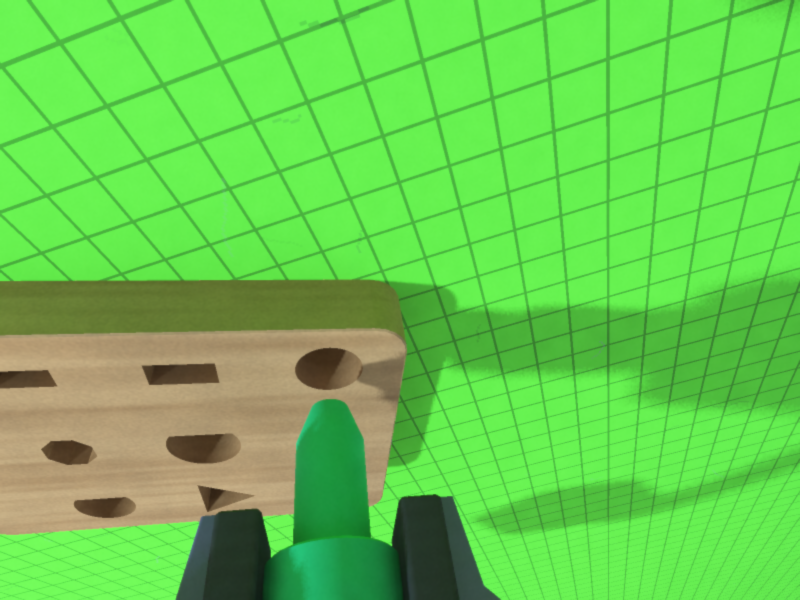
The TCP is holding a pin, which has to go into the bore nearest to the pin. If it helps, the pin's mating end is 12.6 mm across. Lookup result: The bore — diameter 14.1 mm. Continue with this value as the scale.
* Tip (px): (329, 409)
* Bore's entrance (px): (329, 369)
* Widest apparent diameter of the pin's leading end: 37 px
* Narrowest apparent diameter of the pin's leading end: 21 px
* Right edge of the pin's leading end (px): (348, 408)
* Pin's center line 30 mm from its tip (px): (333, 573)
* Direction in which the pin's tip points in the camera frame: [-0.12, -0.69, 0.71]
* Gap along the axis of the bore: 0.0094 m
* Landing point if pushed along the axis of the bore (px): (328, 371)

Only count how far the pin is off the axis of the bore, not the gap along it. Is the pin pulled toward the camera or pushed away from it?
pushed
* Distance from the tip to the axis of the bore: 0.0007 m
